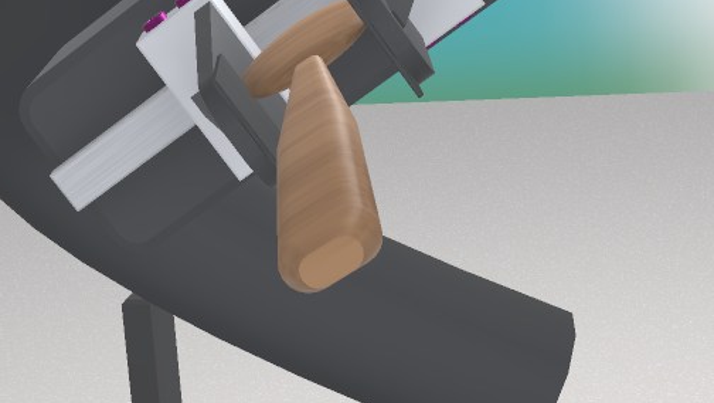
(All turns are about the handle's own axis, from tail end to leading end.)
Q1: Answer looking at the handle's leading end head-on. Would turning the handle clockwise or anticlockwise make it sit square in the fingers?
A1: Anticlockwise
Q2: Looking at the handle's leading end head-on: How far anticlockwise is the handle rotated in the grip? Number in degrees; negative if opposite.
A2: -3
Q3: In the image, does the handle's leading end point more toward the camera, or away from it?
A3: Toward
